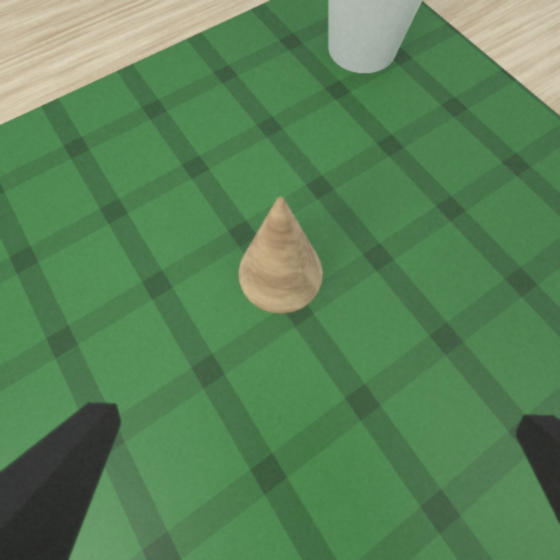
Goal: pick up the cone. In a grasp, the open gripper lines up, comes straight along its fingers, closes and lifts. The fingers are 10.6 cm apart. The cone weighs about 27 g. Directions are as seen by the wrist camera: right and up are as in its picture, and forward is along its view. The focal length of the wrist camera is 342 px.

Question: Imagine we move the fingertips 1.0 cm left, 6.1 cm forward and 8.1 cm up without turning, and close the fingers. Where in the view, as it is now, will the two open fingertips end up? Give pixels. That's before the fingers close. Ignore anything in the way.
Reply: (161, 177) and (400, 182)

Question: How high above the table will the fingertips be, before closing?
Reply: 5.1 cm

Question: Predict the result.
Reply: It's held firmly, and lifts cleanly.

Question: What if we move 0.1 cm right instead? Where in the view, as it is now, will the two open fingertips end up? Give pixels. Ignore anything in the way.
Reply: (121, 412) and (521, 423)

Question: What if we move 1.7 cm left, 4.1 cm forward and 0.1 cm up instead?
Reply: (125, 369) and (401, 377)

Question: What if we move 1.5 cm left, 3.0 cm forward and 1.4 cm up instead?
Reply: (117, 338) and (416, 346)
